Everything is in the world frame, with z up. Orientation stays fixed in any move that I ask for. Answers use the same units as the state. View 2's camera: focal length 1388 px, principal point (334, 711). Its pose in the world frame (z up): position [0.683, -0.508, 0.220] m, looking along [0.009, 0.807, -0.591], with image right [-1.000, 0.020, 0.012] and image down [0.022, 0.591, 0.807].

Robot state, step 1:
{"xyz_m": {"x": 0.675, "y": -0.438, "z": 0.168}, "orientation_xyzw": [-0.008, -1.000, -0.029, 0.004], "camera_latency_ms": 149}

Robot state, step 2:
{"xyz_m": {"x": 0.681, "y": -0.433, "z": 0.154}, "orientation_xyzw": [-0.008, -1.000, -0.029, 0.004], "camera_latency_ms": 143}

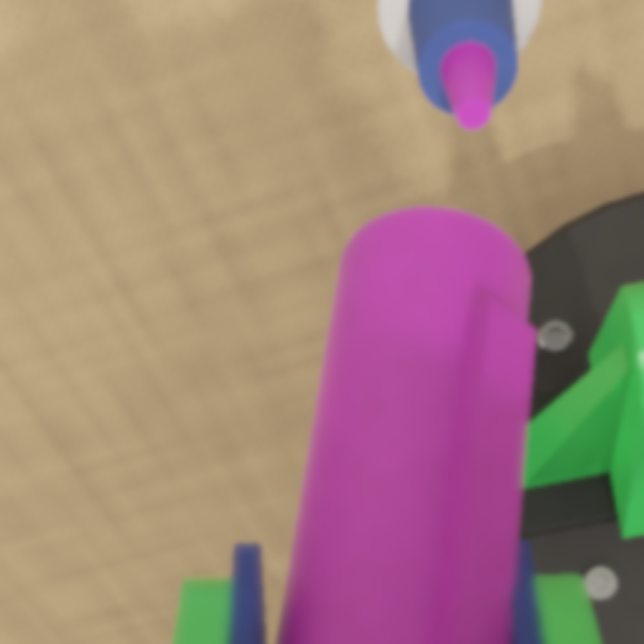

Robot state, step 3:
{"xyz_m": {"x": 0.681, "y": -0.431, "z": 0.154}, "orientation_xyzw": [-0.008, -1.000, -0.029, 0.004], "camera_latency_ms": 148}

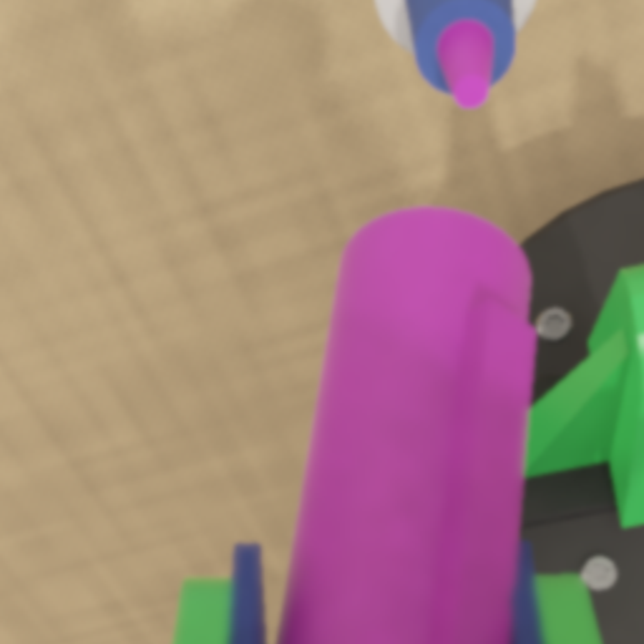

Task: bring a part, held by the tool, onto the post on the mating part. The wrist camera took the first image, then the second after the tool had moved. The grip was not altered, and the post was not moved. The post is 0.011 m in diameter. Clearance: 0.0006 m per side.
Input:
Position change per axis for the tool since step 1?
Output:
{"x": 0.006, "y": 0.007, "z": -0.014}

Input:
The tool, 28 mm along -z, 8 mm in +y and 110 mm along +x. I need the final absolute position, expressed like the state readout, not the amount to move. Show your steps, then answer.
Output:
Now at {"x": 0.681, "y": -0.431, "z": 0.154}
Move by {"x": 0.110, "y": 0.008, "z": -0.028}
x: 0.681 + 0.110 = 0.791
y: -0.431 + 0.008 = -0.423
z: 0.154 - 0.028 = 0.126
Answer: {"x": 0.791, "y": -0.423, "z": 0.126}
